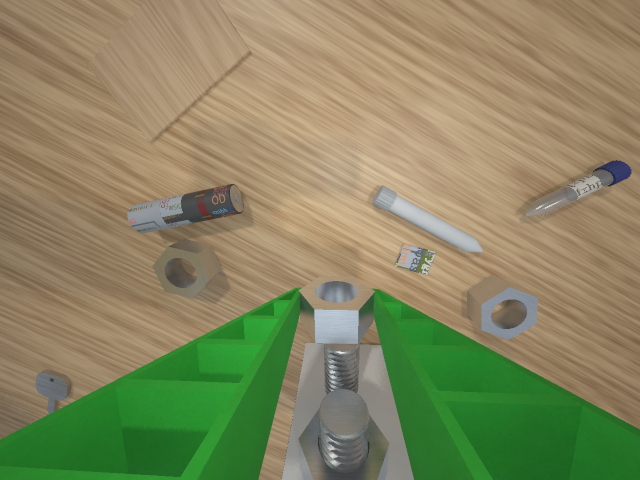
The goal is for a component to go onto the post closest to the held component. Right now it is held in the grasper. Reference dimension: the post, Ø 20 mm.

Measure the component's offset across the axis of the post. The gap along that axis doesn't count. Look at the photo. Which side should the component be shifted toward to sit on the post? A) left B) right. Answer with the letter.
B

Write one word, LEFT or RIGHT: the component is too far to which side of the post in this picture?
LEFT

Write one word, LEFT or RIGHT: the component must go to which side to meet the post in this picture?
RIGHT

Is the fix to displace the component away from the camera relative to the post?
Yes
